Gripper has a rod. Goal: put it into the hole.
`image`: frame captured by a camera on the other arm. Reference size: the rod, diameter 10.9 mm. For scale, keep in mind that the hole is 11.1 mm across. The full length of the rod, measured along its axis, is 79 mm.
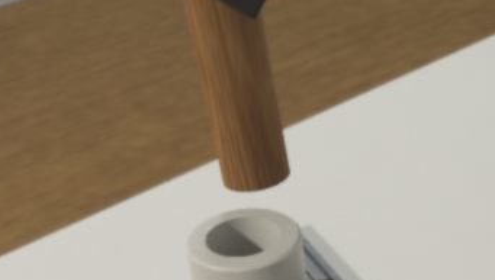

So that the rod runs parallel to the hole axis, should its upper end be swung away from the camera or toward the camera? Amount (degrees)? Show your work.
If it were straight, the rod would be seen about 63° from end-on
It's seen about 66° from end-on
Its upper end leans 66 - 63 = 3° away from the camera, so its tip points toward the camera
=> Toward, 3°
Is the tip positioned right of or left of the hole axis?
Right
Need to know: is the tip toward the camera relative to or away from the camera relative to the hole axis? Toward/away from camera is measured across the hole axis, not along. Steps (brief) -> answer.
Tip at (256, 176), hole at (242, 236)
Gap along the axis ≈ 2.2 mm
Pushed straight in, it lands at (258, 188)
Its miss has a component of 44.6 px away from the camera
Scale that way ≈ 3.19 px/mm
Offset = 44.6 / 3.19 = 14.0 mm
=> Away
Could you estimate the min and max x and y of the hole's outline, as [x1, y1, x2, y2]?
[205, 216, 280, 256]
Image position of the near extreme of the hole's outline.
(244, 256)
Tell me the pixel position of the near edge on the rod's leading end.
(258, 190)
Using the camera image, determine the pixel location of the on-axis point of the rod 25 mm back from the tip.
(226, 26)
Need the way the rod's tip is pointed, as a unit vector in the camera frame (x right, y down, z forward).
[0.21, 0.91, 0.36]
